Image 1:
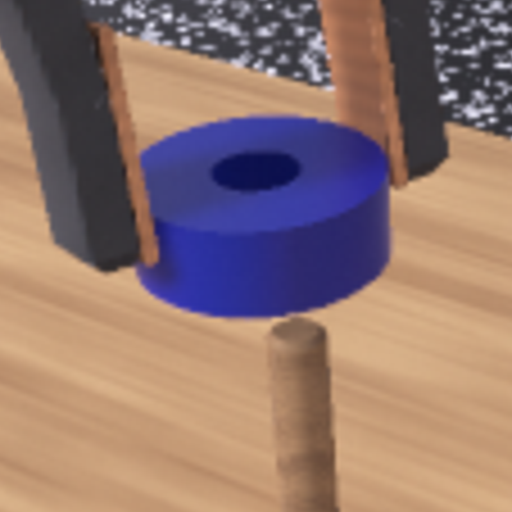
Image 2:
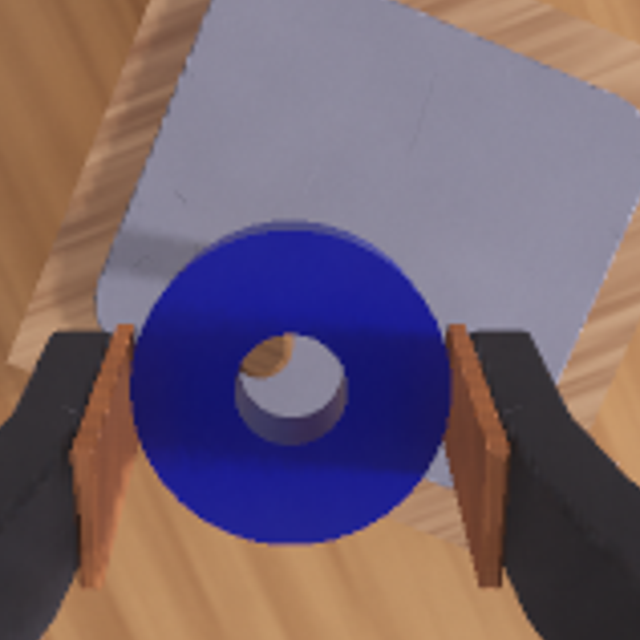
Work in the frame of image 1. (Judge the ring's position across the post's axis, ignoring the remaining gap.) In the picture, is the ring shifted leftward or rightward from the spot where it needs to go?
It's shifted leftward.
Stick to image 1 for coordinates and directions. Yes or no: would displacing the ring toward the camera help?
No
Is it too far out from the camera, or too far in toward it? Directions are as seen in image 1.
Too far in toward the camera, 1.3 mm.
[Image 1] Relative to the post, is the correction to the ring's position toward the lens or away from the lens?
Away from the lens
